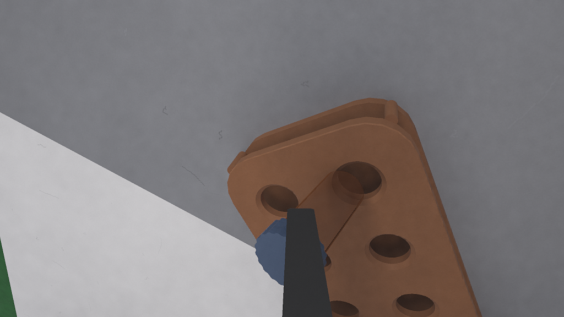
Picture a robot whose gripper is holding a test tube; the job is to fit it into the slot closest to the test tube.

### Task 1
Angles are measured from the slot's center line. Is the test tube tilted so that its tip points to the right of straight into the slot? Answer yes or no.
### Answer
yes
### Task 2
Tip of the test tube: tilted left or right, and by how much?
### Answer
Right by 17°
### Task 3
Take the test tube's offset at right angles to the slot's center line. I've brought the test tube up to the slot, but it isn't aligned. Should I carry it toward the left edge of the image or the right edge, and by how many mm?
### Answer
The right edge, 5.2 mm
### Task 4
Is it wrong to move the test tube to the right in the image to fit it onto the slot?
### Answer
No
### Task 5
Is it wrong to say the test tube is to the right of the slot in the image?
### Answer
Yes
